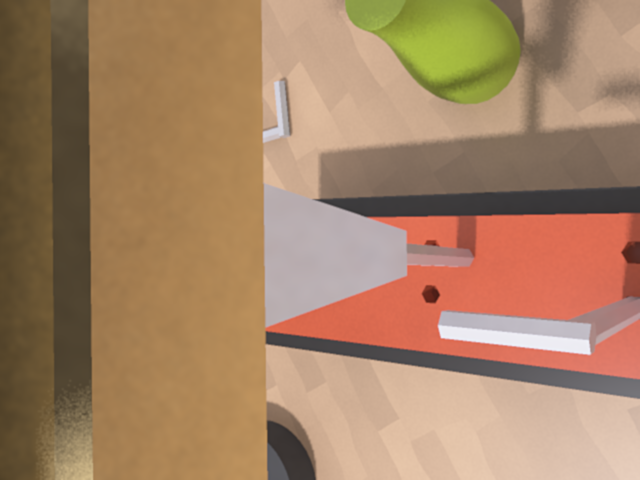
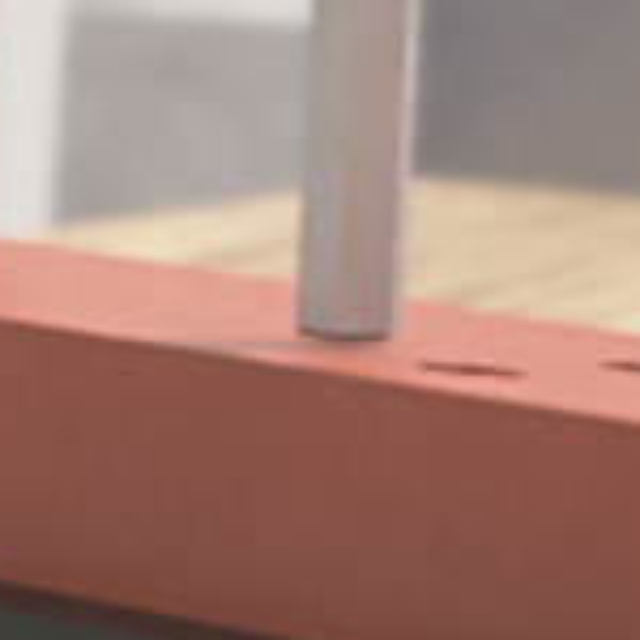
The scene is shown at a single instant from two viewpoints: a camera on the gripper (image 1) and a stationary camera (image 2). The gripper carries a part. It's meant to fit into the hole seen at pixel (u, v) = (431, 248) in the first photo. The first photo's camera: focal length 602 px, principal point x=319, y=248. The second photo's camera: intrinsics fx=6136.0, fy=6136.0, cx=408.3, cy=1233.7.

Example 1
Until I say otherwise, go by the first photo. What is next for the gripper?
Tilt the part's tail end 2 degrees down in the image, pivoting on its tip. Shift the part 2.3 mm up in the image and 8.7 mm farther from the camera. Then slide it straight in.
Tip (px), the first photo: x=465, y=258
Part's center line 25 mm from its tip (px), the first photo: x=416, y=254
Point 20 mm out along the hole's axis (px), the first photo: x=391, y=248
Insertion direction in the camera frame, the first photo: [0.59, 0.00, 0.81]
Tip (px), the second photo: x=347, y=335
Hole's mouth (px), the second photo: x=470, y=370
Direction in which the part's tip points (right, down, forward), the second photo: [-0.05, 0.97, 0.25]
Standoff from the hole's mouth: 0.4 mm
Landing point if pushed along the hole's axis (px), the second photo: x=347, y=345
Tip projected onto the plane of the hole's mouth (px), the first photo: x=465, y=258

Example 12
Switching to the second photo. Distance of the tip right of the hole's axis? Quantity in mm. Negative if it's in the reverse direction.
-5.0

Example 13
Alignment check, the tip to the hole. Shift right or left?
Right
